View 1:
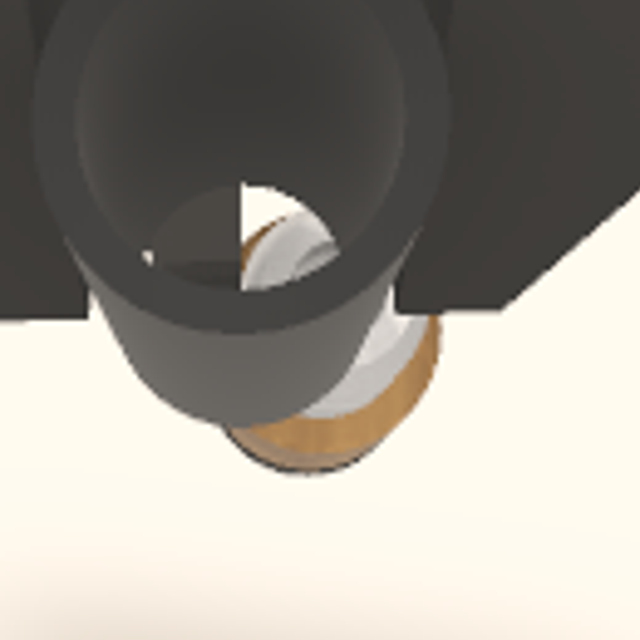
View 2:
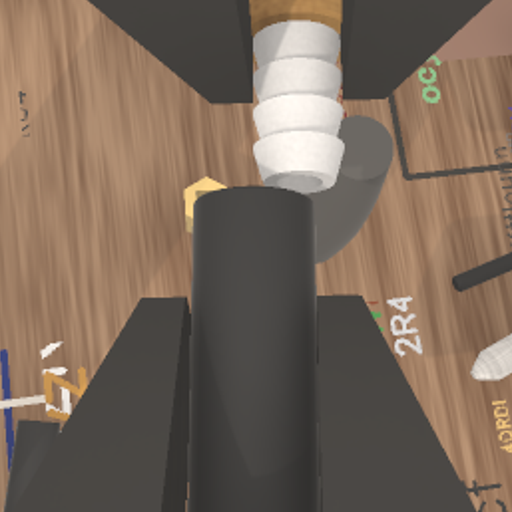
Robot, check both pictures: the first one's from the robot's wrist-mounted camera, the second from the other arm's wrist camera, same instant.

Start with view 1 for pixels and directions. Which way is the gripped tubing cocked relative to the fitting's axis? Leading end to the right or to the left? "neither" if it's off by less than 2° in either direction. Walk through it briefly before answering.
Leading end at (241, 293)
30 mm back along its center line: (240, 202)
If it were straight, that would be at (245, 206)
The difference has a component of 5.1 px to the left
At about 19.87 px/mm, that's 5.1 / 19.87 = 0.3 mm
Its back end leans asin(0.3 / 30) = 1° that way, so its leading end points to the right
So: neither
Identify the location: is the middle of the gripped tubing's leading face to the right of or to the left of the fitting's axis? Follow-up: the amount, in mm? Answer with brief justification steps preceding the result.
Leading end at (241, 293), fitting at (338, 290)
Gap along the axis ≈ 3.0 mm
Pushed straight on, it lands at (241, 299)
Its miss has a component of 97.4 px to the left
Scale that way ≈ 14.9 px/mm
Offset = 97.4 / 14.9 = 6.5 mm
So: 6.5 mm left
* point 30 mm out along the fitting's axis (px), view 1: (371, 204)
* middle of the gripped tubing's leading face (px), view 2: (254, 204)
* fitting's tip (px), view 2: (299, 182)
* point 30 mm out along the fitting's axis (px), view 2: (303, 393)
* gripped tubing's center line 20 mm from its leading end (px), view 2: (254, 343)
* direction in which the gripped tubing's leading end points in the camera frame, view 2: [0.00, -0.98, 0.21]
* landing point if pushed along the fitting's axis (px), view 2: (253, 184)
